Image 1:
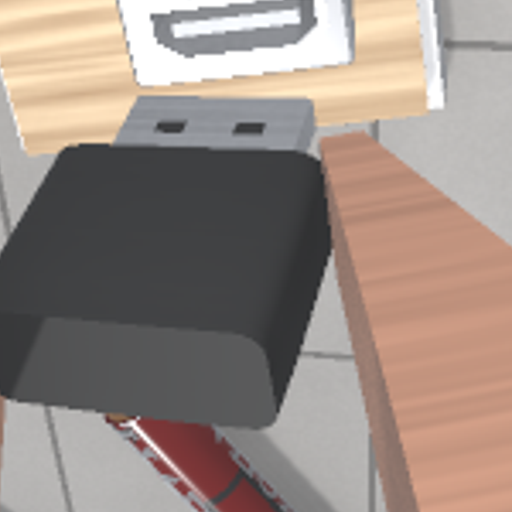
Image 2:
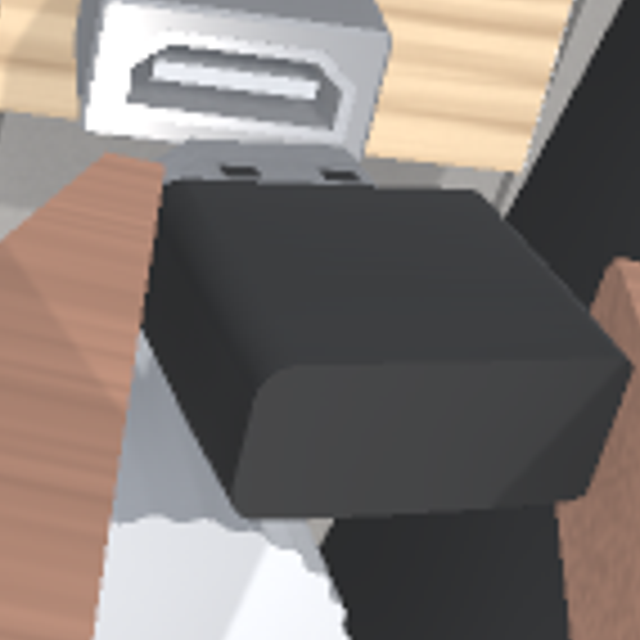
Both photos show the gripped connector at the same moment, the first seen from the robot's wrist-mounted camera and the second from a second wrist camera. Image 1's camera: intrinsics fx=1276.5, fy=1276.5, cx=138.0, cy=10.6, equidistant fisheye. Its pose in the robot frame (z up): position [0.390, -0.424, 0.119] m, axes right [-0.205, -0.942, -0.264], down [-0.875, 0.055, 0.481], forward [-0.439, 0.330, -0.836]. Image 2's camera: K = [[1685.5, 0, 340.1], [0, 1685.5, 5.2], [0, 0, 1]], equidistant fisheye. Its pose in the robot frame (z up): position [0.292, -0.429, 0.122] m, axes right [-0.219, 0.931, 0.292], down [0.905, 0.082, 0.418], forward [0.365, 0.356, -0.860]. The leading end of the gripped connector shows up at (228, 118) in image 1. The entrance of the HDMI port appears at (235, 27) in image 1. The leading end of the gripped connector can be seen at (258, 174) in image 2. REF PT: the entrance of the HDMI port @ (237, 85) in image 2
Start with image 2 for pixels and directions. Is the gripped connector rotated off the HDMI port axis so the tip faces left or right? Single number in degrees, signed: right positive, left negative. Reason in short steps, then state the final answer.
Tip at (258, 174)
20 mm back along its center line: (387, 360)
If it were straight, that would be at (309, 373)
The difference has a component of 78.5 px right
At about 20.27 px/mm, that's 78.5 / 20.27 = 3.9 mm
Its back end leans asin(3.9 / 20) = 11° that way, so its tip points left
Answer: -11
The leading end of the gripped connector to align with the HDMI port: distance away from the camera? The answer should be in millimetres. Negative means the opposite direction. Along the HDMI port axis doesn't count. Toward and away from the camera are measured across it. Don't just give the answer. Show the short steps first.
Image 2: tip at (258, 174), HDMI port at (237, 85)
Image 1: tip at (228, 118), HDMI port at (235, 27)
Let g be the gap along the axis, d the offset away from image 2's camera, and s the offset to the right in image 2
s ≈ -0.1 mm
In image 2 it looks 5.4 mm out along the axis: 0.46 g + 0.89 d = 5.4
In image 1 it looks 7.0 mm out along the axis: 0.49 g - 0.66 d + 0.58 s = 7.0
Solving: g = 13.3 mm, d = -0.8 mm
Answer: 0.8
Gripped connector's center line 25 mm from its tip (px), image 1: (126, 349)
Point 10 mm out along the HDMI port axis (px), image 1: (225, 88)
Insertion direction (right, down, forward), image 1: [0.14, -0.47, 0.87]
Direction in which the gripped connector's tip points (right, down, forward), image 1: [0.31, -0.52, 0.79]
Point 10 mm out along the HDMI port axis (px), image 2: (255, 158)
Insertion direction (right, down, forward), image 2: [-0.17, -0.40, 0.90]
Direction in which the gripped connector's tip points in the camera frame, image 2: [-0.36, -0.38, 0.85]
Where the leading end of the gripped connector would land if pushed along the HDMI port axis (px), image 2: (233, 74)
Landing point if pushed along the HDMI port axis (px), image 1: (240, 34)
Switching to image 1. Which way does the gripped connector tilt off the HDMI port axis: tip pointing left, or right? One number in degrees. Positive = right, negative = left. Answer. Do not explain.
10
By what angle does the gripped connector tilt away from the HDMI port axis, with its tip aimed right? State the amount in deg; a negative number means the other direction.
10
